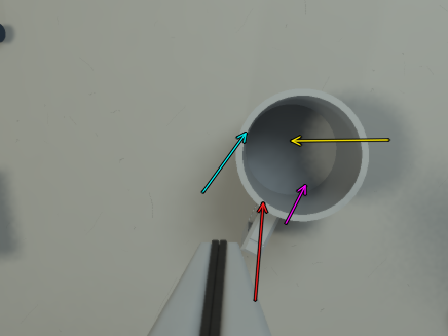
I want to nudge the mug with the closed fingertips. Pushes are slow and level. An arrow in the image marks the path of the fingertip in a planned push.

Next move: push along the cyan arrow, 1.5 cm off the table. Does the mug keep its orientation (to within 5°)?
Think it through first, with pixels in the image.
The push goes from (202, 192) to (245, 133).
In the image, it goes mostly up.
The center of mass is at (290, 160).
The push's line passes left of the center of mass.
Pushing up, left of the center of mass, turns it clockwise.
Answer: No
